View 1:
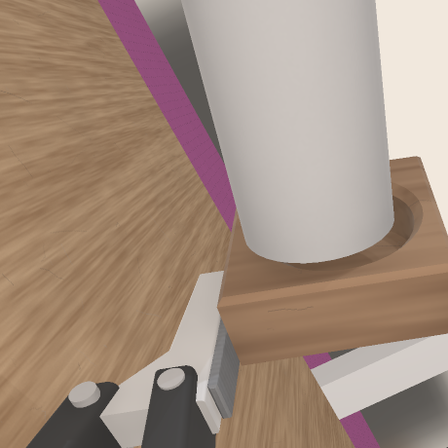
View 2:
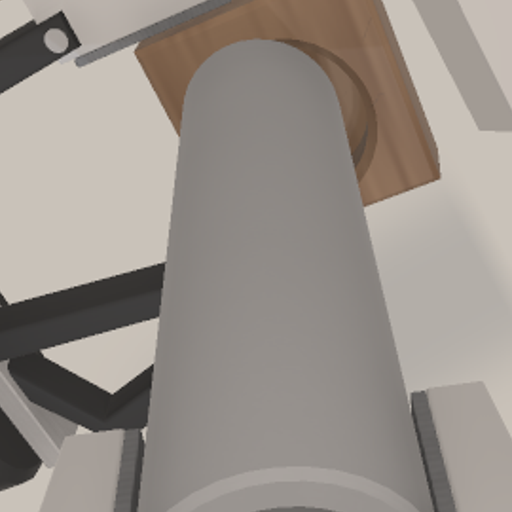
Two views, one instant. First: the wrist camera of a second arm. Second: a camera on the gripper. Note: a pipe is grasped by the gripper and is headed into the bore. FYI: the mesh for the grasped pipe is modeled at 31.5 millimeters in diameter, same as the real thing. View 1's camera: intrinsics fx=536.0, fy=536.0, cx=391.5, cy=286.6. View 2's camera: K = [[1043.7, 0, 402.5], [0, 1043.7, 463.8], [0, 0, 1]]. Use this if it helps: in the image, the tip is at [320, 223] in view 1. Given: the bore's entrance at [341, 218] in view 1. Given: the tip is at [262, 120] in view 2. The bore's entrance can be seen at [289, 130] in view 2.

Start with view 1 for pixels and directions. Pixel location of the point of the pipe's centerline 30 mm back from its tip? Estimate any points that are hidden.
[294, 74]
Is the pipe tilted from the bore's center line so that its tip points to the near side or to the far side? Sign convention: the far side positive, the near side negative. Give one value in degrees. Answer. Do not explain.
-6
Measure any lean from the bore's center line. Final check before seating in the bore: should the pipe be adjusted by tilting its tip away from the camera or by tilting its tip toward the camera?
It should be adjusted by tilting its tip 6° away from the camera.
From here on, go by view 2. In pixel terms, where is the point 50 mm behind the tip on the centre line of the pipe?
[269, 228]
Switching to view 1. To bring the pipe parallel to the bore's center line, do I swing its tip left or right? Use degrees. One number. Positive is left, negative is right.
-2
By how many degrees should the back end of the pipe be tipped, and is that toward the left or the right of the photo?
2°, toward the left.
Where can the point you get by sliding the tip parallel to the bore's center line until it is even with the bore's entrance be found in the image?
[321, 231]
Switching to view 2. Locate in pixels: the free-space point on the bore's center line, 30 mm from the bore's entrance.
[277, 191]
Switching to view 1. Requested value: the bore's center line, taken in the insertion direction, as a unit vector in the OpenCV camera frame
[0.10, 0.75, 0.65]
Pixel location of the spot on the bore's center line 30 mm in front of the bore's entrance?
[314, 81]
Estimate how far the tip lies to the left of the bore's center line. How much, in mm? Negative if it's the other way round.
4.6
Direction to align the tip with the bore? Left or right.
Right
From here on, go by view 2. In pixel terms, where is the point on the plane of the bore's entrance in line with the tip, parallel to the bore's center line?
[263, 117]
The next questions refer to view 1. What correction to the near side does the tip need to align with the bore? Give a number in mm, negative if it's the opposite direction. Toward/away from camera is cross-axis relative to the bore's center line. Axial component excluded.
-3.4
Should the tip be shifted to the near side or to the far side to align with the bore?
Far side
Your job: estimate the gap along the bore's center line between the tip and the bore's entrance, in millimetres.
1.9 mm
